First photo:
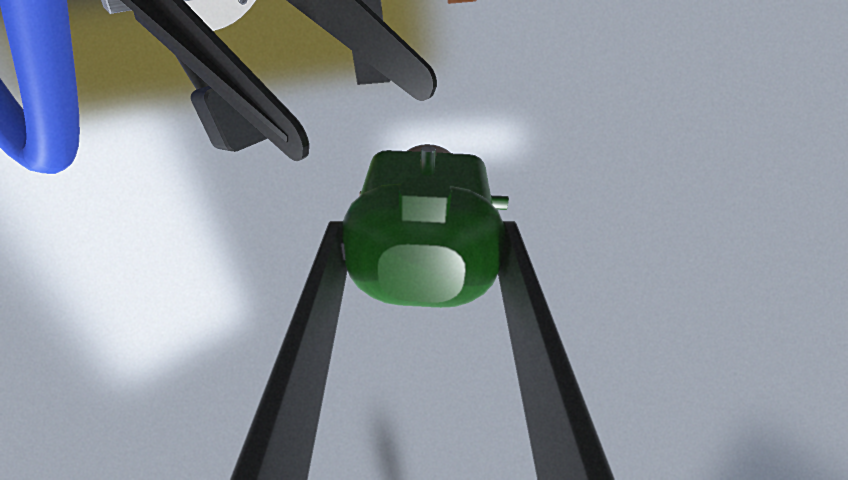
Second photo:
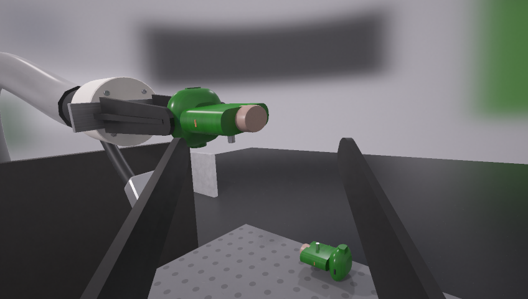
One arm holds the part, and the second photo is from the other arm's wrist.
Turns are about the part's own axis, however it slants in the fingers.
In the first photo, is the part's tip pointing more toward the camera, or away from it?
Away
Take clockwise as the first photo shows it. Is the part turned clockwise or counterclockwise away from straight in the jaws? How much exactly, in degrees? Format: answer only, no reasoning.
2° clockwise
